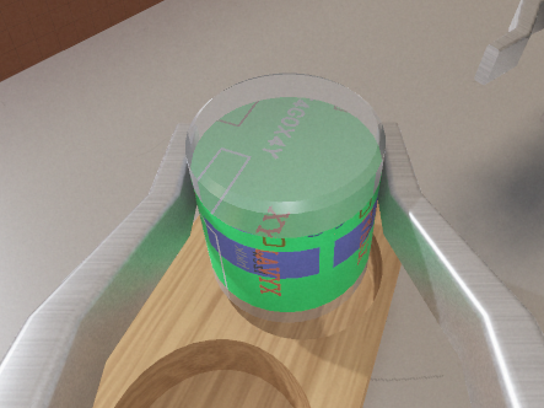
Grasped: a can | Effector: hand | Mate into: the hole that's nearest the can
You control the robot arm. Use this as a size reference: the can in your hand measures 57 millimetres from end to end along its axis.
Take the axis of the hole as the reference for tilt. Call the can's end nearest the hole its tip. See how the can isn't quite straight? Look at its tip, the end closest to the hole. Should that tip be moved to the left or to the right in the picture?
Left
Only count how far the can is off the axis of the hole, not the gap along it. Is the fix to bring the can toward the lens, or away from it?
Away from the lens, 4.2 mm.
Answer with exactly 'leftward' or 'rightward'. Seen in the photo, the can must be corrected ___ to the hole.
rightward
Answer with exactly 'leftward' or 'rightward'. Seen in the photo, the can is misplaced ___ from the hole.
leftward
